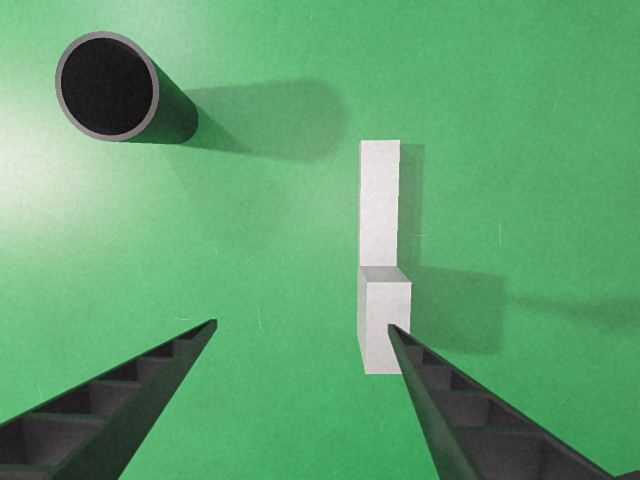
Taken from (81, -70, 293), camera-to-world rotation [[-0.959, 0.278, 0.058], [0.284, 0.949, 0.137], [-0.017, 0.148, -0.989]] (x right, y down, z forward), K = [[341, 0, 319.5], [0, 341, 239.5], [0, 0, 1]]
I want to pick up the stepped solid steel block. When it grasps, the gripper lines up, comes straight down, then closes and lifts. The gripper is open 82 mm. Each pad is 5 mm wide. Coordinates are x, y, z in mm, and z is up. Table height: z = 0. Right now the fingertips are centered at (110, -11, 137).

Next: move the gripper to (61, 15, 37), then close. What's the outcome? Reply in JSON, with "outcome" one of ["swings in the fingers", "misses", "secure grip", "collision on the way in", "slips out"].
{"outcome": "secure grip"}
